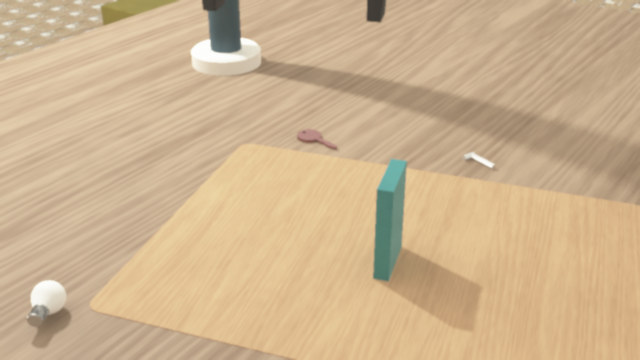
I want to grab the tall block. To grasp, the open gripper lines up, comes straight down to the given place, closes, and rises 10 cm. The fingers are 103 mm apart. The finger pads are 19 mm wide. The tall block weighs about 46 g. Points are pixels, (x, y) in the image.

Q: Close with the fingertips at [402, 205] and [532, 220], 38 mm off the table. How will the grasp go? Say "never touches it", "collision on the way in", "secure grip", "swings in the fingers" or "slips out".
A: collision on the way in
